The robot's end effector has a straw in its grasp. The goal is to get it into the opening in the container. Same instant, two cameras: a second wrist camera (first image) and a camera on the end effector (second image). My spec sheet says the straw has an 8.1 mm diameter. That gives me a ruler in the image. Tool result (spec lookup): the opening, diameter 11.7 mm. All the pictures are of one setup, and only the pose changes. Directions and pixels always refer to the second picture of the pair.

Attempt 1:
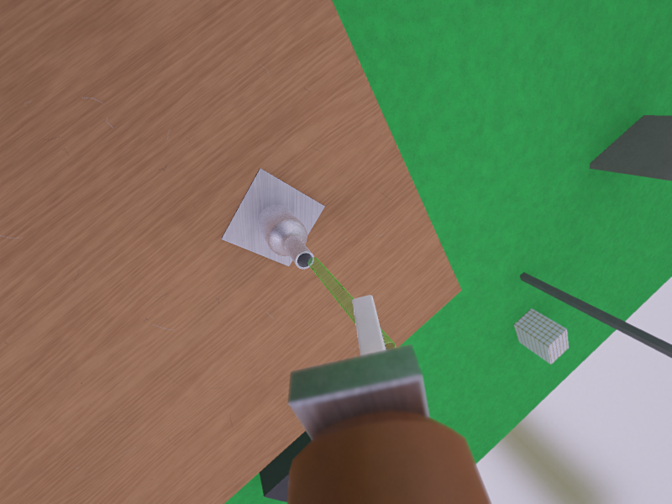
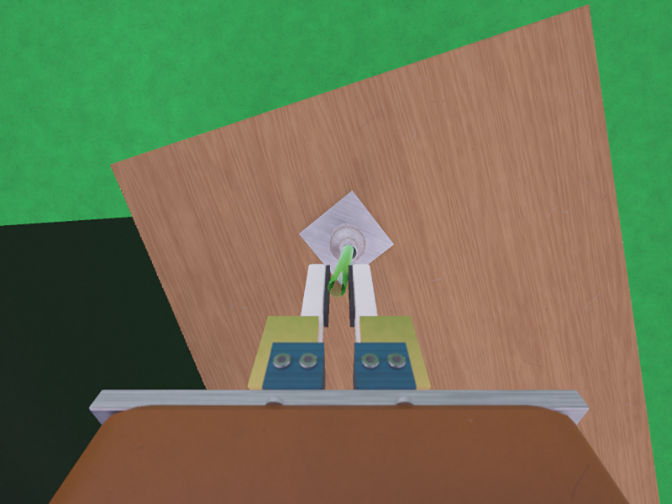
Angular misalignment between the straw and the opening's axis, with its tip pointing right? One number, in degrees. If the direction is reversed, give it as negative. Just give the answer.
4.7
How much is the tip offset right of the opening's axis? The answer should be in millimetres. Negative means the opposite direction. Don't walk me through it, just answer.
-1.0
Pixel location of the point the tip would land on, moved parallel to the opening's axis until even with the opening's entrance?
[348, 248]
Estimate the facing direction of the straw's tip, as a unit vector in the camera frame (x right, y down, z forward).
[0.08, -0.18, 0.98]

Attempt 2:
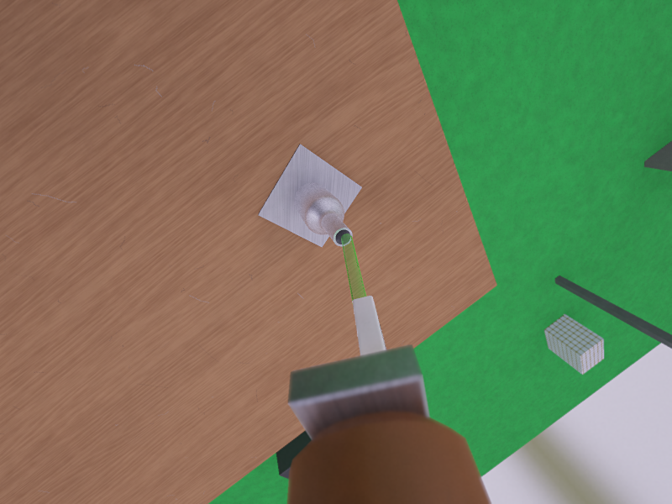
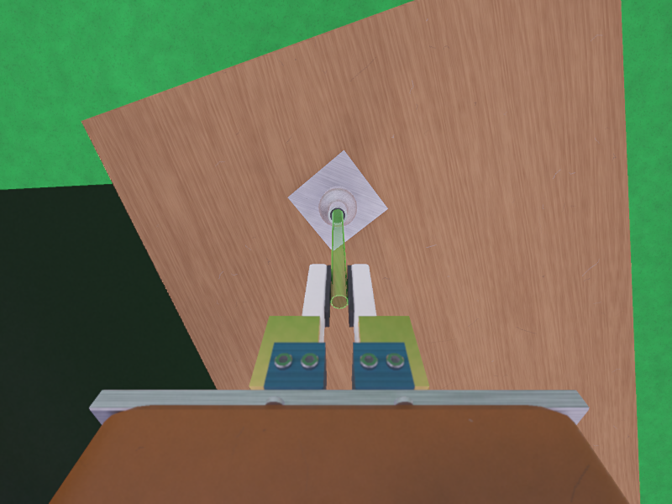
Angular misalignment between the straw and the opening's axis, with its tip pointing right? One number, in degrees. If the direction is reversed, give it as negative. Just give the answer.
-0.8
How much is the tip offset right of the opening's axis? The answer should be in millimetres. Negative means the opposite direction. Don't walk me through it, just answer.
0.0
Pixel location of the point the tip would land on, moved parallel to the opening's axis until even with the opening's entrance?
[337, 213]
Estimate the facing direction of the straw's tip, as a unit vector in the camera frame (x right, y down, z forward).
[-0.01, -0.51, 0.86]

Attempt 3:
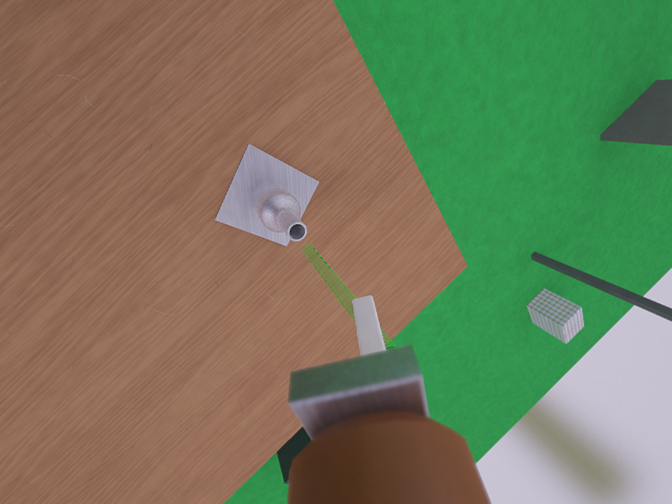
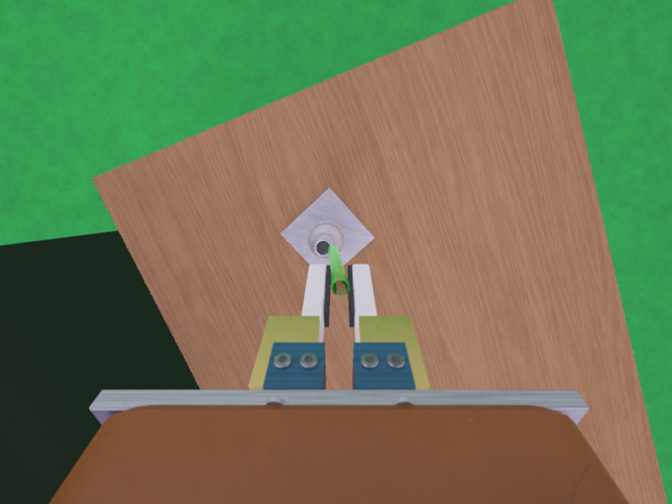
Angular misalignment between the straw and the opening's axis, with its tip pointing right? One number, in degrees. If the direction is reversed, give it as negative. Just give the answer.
-3.1
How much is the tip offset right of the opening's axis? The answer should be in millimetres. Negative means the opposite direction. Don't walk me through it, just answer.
8.4
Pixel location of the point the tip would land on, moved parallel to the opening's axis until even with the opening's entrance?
[333, 247]
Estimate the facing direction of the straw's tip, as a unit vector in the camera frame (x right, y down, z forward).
[-0.05, -0.18, 0.98]

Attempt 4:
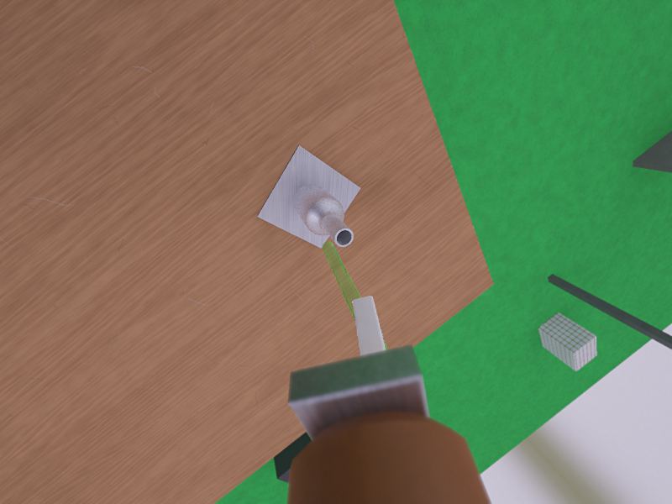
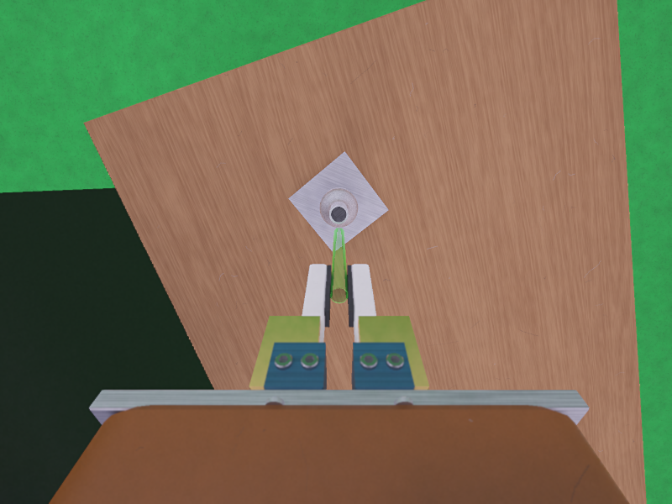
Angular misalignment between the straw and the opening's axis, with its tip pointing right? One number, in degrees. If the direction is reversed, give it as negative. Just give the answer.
0.0
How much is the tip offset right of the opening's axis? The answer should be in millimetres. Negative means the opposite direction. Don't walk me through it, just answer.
0.2
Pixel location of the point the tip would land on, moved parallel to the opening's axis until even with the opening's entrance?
[339, 232]
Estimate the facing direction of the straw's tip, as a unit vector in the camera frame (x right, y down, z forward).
[0.00, -0.34, 0.94]

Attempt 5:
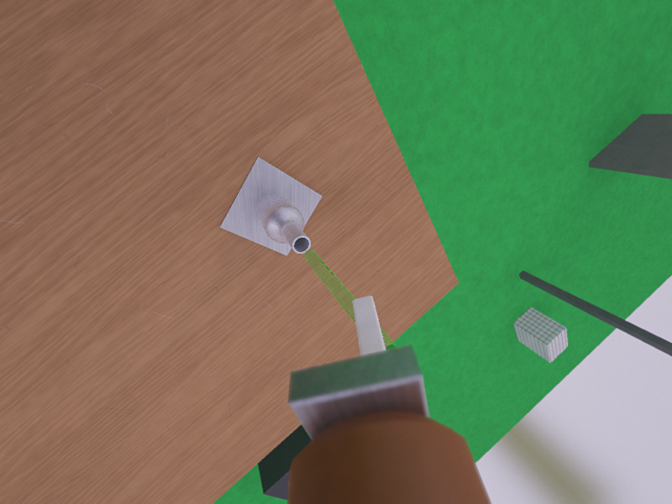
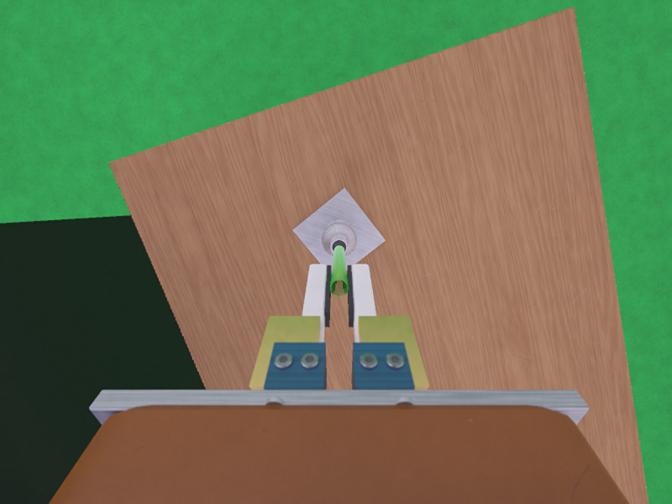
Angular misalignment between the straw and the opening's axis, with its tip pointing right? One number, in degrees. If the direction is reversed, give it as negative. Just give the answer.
0.0
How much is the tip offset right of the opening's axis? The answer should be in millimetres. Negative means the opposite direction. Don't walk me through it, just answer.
0.0
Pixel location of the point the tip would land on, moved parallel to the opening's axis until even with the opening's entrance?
[339, 247]
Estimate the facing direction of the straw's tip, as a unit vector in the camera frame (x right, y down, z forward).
[0.00, -0.17, 0.99]
